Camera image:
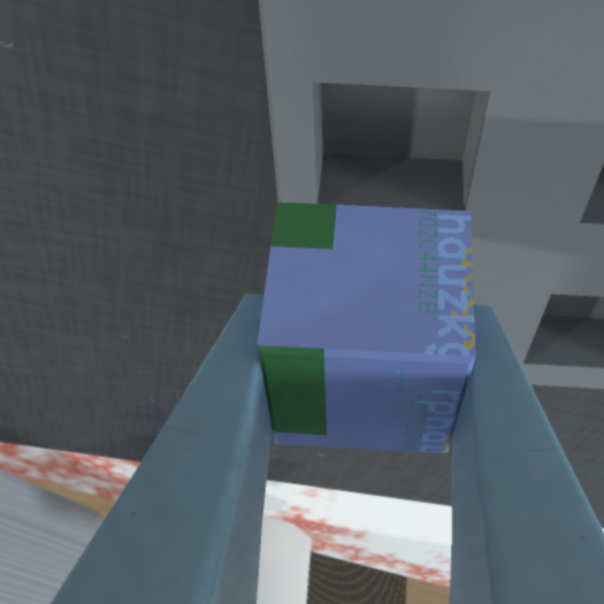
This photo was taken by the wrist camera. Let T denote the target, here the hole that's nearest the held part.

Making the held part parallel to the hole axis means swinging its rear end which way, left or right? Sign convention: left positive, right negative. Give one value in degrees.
0.0
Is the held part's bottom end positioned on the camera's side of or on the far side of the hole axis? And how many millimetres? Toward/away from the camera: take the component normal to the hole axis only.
0 mm
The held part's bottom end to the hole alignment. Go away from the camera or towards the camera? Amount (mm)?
0 mm
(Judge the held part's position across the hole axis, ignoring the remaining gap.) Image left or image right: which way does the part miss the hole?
Image left
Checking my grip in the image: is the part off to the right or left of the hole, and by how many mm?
Left, 3 mm
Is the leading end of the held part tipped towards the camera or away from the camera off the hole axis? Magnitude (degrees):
0.0°
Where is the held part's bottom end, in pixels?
(370, 265)
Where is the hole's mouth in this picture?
(395, 155)
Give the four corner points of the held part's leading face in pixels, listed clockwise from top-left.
(283, 202), (464, 210), (443, 317), (293, 310)
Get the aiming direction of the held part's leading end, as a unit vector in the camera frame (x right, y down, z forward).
[0.05, -0.87, 0.50]
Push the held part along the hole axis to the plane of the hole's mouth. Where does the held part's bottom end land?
(376, 154)
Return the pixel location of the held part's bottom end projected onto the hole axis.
(391, 266)
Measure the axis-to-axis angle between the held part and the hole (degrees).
0.0°
